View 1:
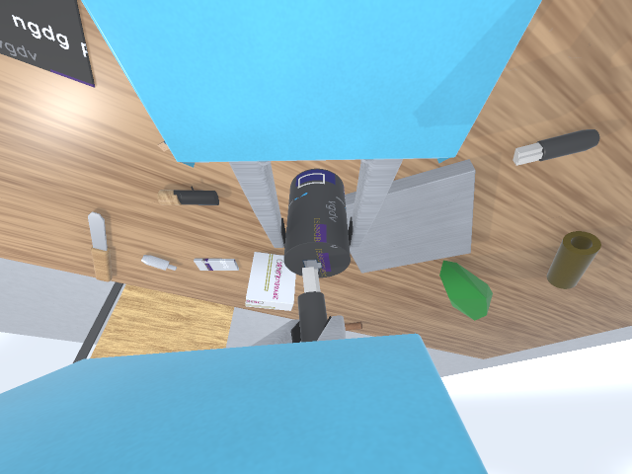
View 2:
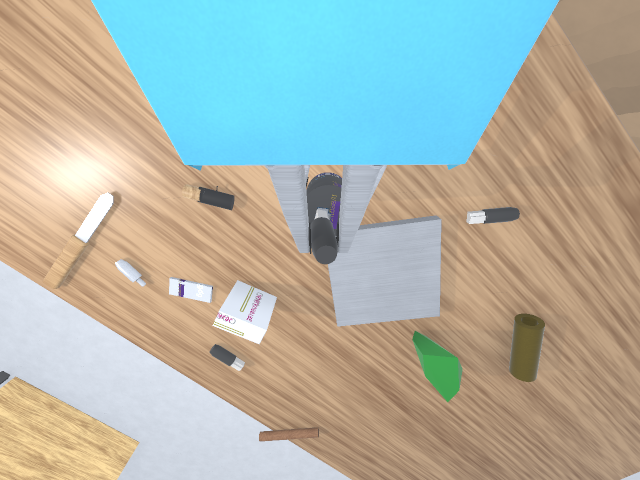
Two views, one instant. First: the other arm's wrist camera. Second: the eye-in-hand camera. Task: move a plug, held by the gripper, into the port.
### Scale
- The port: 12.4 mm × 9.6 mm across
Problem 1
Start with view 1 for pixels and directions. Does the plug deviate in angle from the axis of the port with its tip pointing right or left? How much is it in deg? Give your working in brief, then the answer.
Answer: Tip at (308, 271)
30 mm back along its center line: (313, 323)
If it were straight, that would be at (306, 321)
The difference has a component of 7.1 px right
At about 1.93 px/mm, that's 7.1 / 1.93 = 3.7 mm
Its tail end leans asin(3.7 / 30) = 7° that way, so its tip points left
Final answer: left, 7°

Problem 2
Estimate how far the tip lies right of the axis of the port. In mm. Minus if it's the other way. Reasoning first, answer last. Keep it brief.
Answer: Tip at (308, 271), port at (311, 265)
Gap along the axis ≈ 3.7 mm
Pushed straight in, it lands at (308, 265)
Its miss has a component of 3.2 px left
Scale that way ≈ 1.7 px/mm
Offset = 3.2 / 1.7 = 1.9 mm
Final answer: -1.9

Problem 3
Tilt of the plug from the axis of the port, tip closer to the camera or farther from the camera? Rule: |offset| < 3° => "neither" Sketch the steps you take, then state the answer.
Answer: Tip at (308, 271)
30 mm back along its center line: (313, 323)
If it were straight, that would be at (306, 321)
The difference has a component of 2.4 px farther from the camera
At about 0.69 px/mm, that's 2.4 / 0.69 = 3.5 mm
Its tail end leans asin(3.5 / 30) = 7° that way, so its tip points closer to the camera
Final answer: closer

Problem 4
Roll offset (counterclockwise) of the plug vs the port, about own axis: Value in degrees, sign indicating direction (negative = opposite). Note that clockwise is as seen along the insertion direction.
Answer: -7
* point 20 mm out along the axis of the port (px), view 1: (310, 297)
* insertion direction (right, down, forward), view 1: [0.00, -0.79, 0.61]
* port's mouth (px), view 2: (322, 216)
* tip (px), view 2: (319, 217)
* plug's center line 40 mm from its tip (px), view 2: (324, 247)
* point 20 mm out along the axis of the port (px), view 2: (322, 225)
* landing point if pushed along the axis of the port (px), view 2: (319, 215)
